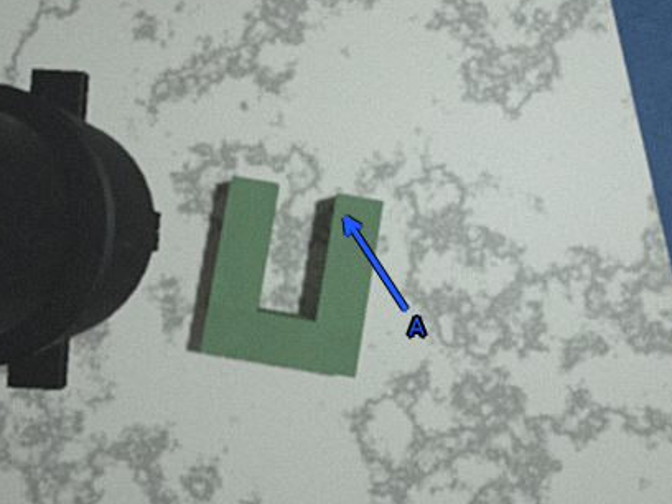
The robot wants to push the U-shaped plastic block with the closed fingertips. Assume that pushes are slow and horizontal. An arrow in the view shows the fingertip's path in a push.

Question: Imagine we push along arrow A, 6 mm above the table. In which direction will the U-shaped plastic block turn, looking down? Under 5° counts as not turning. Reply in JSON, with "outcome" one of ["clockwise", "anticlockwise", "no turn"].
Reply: {"outcome": "anticlockwise"}
